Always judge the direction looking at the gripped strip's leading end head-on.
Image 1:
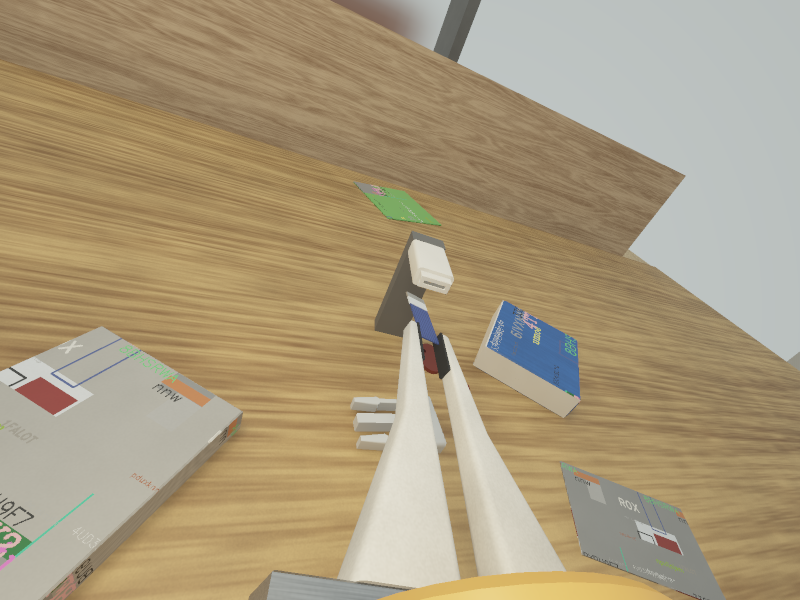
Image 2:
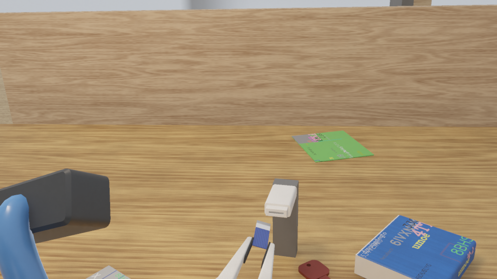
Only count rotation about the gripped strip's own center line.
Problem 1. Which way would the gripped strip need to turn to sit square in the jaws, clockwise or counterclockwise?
clockwise
